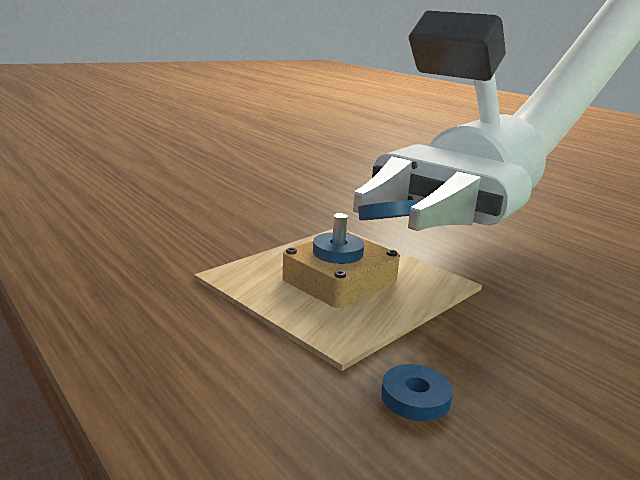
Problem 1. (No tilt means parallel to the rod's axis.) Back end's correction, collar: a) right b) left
a

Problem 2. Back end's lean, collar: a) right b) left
b

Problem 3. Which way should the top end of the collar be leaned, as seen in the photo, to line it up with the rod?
Right

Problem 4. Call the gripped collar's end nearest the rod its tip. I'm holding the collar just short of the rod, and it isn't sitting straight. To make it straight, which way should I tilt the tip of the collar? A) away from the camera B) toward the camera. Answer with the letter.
A

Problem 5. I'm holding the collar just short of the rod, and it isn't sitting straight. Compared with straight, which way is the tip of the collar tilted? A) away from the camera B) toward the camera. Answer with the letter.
B

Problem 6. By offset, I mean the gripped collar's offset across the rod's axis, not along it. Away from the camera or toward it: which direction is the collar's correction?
Away from the camera.

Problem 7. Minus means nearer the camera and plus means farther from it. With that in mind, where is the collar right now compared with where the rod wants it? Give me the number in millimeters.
-29.6 mm

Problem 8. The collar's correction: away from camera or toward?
Away from the camera.

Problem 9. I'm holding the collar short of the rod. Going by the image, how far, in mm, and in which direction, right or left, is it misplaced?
28.4 mm, right

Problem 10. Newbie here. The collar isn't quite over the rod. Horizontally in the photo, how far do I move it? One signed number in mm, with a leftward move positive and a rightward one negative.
+28.4 mm
